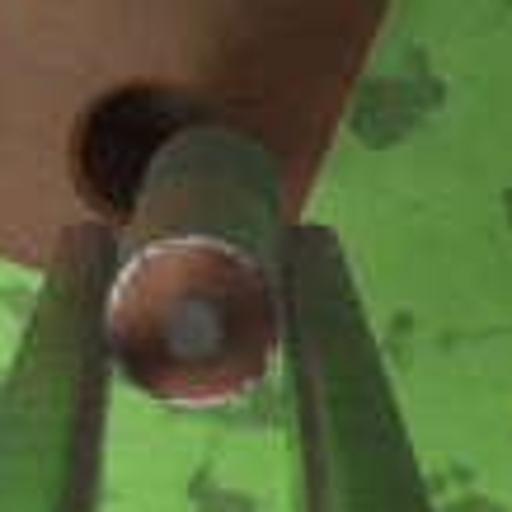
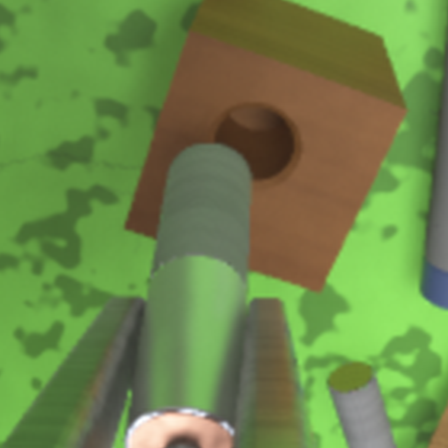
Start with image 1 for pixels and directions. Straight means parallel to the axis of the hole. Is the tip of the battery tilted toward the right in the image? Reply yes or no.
yes
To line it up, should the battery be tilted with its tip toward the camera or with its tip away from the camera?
Tilt it 7° with its tip toward the camera.
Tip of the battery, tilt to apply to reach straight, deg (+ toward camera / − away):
7°
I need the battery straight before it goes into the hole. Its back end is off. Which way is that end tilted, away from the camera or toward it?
Toward the camera.
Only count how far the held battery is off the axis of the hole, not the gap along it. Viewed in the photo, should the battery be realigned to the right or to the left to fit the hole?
Left
